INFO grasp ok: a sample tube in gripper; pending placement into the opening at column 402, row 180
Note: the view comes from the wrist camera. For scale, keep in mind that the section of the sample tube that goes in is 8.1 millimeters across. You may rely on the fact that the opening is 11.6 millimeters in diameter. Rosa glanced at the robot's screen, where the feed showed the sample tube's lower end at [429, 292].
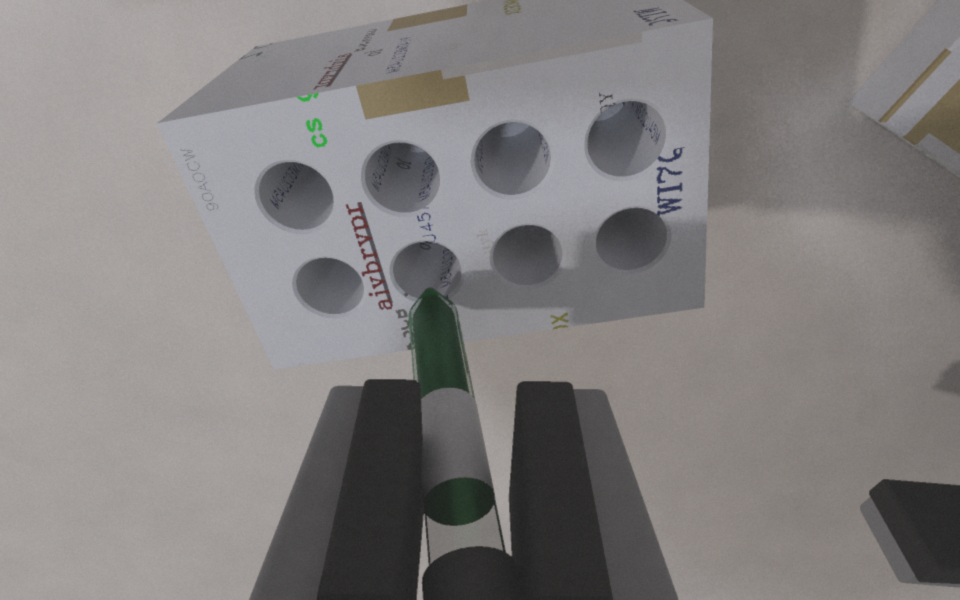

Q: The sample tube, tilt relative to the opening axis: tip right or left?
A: left

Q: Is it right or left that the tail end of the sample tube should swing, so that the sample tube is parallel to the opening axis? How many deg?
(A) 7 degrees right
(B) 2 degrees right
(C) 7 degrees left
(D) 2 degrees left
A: C

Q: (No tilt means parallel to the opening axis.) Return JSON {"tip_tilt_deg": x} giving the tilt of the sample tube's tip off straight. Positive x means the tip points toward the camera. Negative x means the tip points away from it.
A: {"tip_tilt_deg": -3}

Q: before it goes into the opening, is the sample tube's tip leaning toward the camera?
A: no
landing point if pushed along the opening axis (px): [430, 291]
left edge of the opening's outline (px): [364, 173]
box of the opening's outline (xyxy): [364, 143, 439, 214]

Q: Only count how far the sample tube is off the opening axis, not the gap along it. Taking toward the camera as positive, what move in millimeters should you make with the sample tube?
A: 19 mm

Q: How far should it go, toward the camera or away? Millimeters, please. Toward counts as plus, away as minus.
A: +19 mm
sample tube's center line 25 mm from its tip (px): [443, 388]
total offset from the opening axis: 21 mm
